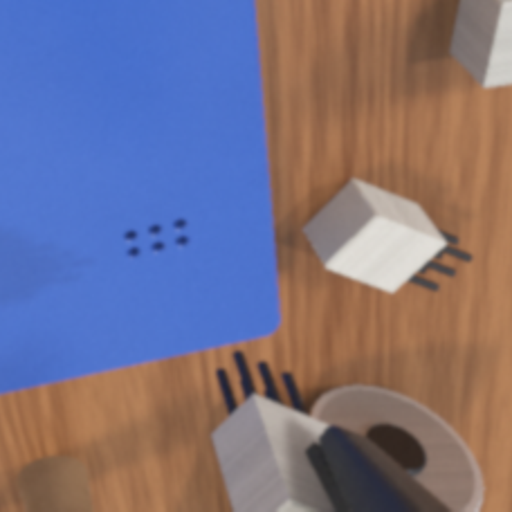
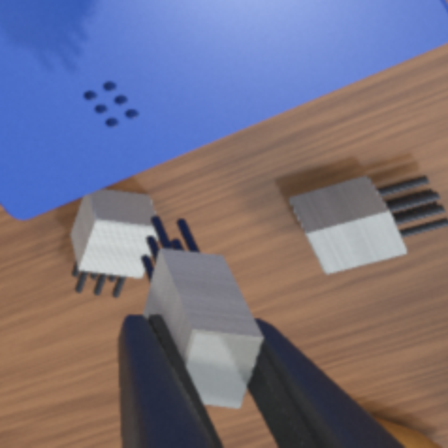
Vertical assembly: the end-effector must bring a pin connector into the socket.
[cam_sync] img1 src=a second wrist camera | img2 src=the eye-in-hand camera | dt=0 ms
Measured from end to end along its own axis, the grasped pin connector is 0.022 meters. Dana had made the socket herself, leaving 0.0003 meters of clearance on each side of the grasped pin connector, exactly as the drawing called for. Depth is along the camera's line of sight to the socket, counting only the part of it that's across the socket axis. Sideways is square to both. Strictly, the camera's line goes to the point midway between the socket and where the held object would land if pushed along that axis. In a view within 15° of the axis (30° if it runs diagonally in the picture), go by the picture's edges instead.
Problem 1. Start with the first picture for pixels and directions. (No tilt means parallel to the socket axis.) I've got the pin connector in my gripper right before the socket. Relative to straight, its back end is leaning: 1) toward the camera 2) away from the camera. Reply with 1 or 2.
1
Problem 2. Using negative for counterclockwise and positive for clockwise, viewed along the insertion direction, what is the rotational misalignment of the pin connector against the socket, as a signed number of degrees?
+41°
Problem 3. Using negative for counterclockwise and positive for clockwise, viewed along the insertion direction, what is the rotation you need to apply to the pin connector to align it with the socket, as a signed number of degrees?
-41°
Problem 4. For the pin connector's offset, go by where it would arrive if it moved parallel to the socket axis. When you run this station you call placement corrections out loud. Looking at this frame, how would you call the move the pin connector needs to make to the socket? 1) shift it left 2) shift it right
1
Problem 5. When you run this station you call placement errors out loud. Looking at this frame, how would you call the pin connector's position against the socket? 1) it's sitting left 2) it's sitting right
2
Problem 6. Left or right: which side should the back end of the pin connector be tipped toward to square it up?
Right
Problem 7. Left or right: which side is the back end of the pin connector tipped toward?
Left
